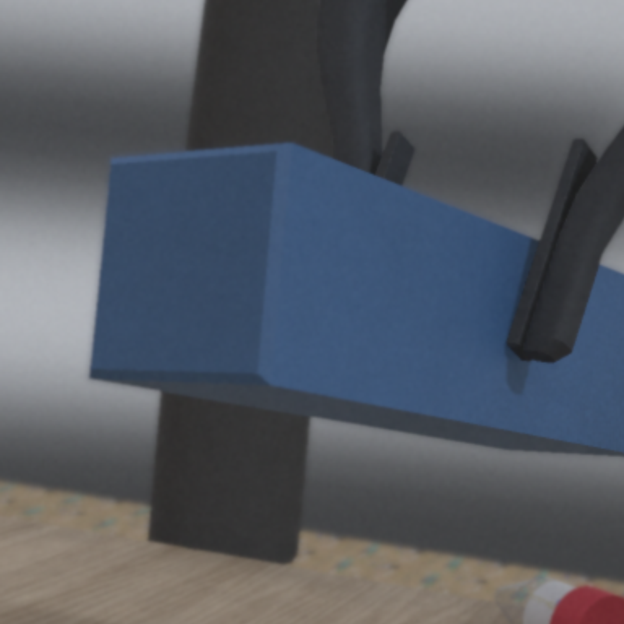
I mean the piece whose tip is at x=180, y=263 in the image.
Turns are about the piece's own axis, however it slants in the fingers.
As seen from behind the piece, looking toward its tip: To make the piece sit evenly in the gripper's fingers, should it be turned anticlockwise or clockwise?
Anticlockwise
